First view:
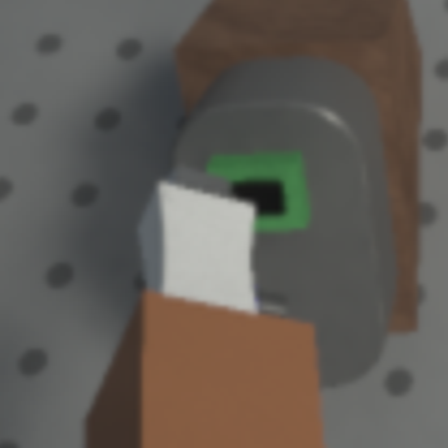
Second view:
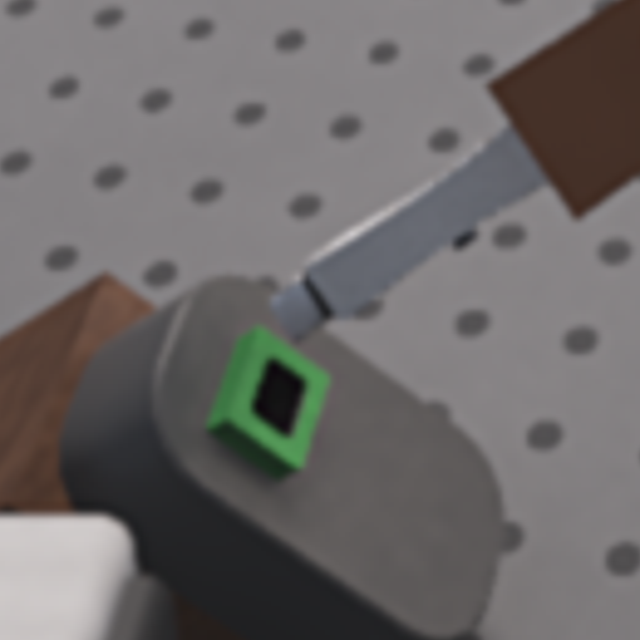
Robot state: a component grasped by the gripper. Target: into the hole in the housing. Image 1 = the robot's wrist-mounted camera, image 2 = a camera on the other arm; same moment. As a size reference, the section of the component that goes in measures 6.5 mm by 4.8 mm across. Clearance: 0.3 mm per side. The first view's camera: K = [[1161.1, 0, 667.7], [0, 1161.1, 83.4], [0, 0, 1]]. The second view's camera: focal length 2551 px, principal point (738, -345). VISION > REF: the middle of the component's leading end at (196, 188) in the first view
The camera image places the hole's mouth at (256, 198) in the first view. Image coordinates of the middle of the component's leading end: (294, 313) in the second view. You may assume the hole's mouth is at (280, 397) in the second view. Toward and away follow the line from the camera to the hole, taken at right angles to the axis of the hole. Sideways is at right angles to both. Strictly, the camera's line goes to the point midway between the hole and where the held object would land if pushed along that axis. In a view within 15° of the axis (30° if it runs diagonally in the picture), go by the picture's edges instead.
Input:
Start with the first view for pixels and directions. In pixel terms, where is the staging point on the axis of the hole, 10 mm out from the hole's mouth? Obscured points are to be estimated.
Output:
(238, 238)

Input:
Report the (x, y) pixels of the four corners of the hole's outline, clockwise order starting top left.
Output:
(225, 182), (281, 179), (286, 215), (232, 218)

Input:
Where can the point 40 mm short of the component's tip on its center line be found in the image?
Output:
(203, 423)

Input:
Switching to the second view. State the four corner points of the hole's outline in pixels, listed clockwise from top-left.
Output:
(269, 354), (309, 382), (290, 440), (250, 411)

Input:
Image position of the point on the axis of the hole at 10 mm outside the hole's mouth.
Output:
(344, 361)

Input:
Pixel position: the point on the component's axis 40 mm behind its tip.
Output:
(617, 92)

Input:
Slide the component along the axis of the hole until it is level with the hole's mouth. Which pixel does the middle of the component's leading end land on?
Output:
(202, 366)

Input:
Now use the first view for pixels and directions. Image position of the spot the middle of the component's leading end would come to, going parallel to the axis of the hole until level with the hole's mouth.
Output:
(226, 135)

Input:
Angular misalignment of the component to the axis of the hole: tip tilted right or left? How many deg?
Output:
left, 15°

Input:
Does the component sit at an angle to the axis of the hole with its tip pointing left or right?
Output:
left

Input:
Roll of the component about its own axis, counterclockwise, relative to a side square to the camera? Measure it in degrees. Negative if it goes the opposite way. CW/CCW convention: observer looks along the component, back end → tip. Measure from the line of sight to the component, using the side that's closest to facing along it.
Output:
-21

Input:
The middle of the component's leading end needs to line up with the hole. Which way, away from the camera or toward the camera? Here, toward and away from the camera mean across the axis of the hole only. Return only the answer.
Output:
away

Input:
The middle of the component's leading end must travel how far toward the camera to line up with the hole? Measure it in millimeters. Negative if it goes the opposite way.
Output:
-7

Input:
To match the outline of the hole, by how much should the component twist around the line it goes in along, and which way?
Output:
Anticlockwise, 30°.

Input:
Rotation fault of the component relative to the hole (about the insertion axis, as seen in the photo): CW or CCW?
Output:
CW

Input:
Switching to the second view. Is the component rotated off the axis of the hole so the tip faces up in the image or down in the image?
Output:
down

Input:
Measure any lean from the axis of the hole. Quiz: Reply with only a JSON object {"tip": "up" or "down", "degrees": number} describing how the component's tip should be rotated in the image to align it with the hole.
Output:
{"tip": "up", "degrees": 4}
